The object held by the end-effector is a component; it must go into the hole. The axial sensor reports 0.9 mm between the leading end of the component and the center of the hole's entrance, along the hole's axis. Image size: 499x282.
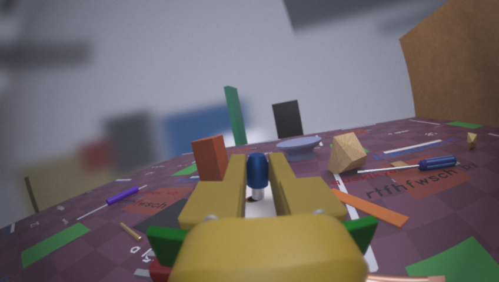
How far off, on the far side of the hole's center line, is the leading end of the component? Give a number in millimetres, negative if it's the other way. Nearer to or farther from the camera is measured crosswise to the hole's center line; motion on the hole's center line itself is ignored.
-3
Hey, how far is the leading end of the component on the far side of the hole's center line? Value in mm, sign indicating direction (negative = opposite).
-3
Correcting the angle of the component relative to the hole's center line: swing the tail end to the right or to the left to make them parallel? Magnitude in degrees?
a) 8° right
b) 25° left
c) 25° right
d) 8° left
d
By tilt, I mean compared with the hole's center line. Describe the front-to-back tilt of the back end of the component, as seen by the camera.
Leaning toward the camera
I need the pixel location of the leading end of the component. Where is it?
(258, 198)
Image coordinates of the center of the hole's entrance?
(253, 198)
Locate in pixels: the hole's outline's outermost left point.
(247, 199)
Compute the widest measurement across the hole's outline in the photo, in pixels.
13 px
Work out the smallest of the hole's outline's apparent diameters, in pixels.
5 px
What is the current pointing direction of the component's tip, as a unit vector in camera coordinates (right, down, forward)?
[0.04, 0.97, 0.23]
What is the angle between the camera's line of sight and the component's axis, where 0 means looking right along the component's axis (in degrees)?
58°
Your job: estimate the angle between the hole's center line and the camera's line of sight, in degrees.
66°
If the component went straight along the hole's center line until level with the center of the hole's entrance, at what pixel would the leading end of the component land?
(258, 199)
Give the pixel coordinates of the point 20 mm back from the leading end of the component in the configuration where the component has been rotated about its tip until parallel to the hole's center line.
(253, 177)
